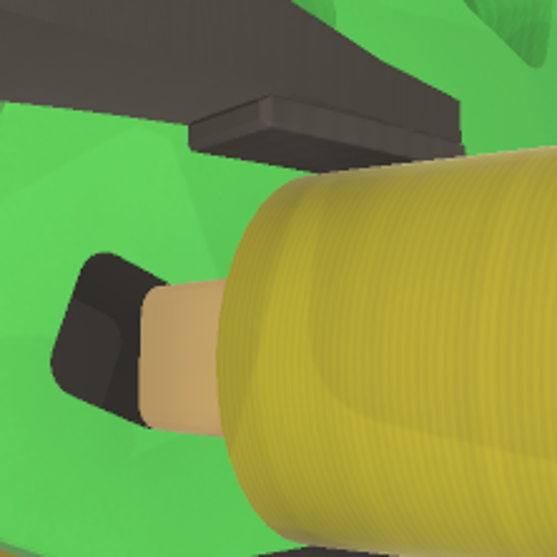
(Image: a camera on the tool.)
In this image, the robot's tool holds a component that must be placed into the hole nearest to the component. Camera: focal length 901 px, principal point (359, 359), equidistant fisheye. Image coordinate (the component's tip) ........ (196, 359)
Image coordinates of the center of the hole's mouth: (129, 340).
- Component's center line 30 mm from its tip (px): (466, 359)
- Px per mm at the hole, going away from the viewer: 9.3
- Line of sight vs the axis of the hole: 30 degrees
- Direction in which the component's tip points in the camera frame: [-0.70, 0.00, 0.71]
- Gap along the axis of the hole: 7 mm
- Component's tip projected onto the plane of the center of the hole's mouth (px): (157, 366)
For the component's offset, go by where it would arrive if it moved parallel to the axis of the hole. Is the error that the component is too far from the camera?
Yes
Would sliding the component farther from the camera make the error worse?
Yes
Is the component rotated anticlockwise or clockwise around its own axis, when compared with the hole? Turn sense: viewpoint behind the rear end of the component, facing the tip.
Anticlockwise
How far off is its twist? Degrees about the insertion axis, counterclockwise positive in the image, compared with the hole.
+21
